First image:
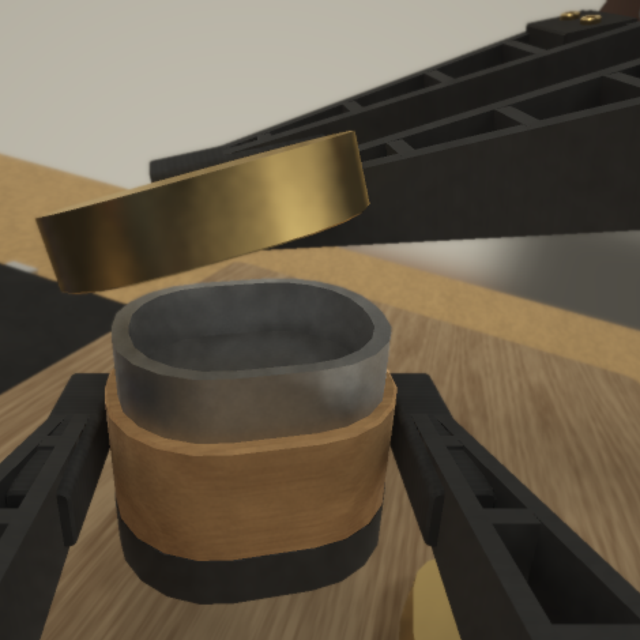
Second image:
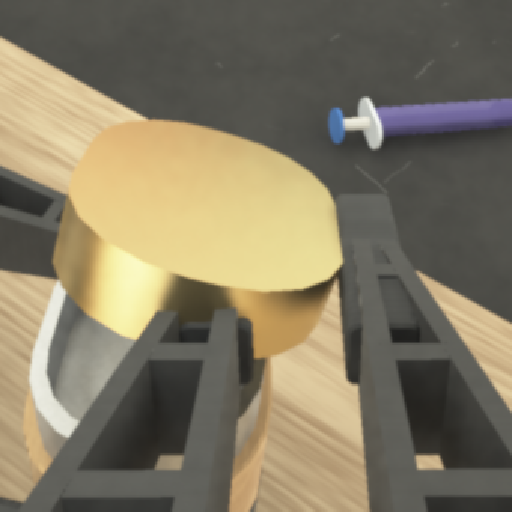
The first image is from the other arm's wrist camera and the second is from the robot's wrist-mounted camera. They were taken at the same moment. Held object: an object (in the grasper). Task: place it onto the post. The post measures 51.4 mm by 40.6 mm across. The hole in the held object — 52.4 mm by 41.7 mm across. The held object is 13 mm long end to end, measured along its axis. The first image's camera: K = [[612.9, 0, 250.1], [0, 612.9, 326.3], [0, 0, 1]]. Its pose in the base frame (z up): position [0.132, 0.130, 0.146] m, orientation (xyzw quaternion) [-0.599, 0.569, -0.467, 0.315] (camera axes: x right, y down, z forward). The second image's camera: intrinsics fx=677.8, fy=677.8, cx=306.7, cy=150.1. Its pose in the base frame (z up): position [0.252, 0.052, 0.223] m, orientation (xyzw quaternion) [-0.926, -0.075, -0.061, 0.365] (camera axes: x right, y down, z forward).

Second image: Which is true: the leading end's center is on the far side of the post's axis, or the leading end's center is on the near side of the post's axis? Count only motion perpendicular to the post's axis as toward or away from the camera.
far side
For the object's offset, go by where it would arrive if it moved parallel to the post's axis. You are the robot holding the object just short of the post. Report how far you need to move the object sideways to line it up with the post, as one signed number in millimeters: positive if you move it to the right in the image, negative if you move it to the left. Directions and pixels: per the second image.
-7 mm
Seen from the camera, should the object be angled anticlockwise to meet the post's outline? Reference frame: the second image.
Yes
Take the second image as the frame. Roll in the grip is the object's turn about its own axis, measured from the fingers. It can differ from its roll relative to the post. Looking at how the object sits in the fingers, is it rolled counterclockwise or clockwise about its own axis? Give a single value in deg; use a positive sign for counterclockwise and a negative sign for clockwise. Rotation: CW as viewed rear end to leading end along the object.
3
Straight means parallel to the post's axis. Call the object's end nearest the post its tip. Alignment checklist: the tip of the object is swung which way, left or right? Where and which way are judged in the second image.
left
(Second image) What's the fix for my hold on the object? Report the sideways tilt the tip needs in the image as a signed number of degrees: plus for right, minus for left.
13°
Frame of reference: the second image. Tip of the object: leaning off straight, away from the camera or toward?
Toward
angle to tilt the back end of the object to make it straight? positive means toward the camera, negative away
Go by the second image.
+12°
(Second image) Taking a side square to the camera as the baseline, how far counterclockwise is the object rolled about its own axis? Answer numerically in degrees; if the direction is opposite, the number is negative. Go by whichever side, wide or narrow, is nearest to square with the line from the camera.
4
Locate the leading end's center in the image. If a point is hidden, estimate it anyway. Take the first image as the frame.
(214, 242)
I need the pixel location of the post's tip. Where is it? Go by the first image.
(251, 320)
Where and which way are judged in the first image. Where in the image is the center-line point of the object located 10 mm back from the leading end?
(199, 189)
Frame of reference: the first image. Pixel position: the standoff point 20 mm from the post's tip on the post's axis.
(252, 216)
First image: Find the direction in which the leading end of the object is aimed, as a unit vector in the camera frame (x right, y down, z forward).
[0.25, 0.93, 0.28]
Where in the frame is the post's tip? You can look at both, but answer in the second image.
(156, 323)
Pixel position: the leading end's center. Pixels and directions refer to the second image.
(196, 251)
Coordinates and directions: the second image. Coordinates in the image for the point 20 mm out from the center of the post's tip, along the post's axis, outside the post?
(156, 245)
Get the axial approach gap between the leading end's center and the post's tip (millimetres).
13 mm
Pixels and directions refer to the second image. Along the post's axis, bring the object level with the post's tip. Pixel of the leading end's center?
(194, 301)
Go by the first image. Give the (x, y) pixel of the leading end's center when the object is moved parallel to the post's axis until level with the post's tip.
(215, 308)
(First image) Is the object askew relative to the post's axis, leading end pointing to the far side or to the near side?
near side
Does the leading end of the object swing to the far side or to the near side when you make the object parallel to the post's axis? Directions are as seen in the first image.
far side
